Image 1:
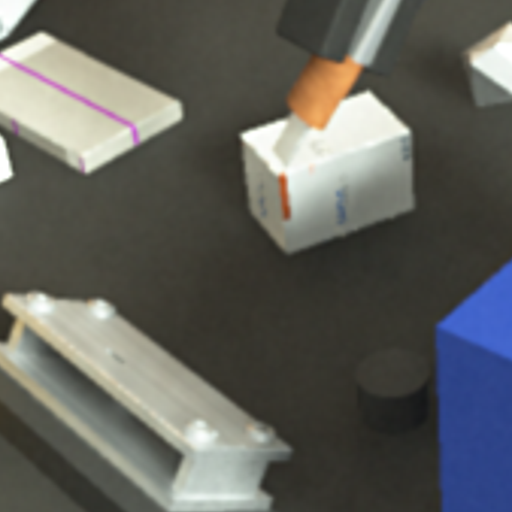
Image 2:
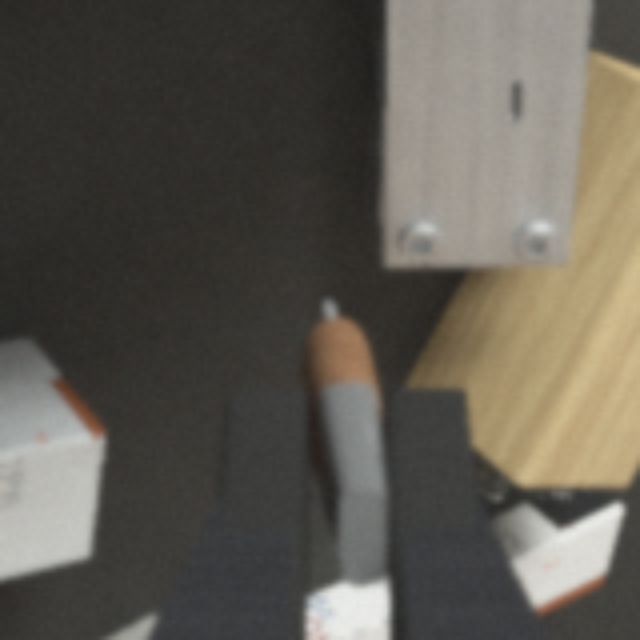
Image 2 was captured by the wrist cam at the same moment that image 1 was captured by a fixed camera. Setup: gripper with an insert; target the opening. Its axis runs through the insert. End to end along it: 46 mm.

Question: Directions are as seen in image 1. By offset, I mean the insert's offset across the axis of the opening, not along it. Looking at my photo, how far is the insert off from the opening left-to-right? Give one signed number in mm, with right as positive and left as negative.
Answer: +18 mm

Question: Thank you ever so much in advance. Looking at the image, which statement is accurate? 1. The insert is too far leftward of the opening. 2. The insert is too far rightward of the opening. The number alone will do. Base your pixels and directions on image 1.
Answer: 2

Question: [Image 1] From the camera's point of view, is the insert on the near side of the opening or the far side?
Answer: The far side.

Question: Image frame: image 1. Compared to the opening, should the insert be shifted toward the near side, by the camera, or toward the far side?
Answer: Toward the near side, 19 mm.

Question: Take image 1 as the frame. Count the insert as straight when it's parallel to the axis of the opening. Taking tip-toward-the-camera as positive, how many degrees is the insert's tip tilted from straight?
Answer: -14 degrees

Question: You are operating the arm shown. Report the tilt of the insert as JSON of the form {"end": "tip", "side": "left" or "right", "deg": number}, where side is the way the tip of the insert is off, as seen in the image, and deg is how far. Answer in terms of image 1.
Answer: {"end": "tip", "side": "left", "deg": 8}

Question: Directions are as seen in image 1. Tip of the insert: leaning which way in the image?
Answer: Left

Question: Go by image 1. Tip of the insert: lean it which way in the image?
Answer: Right
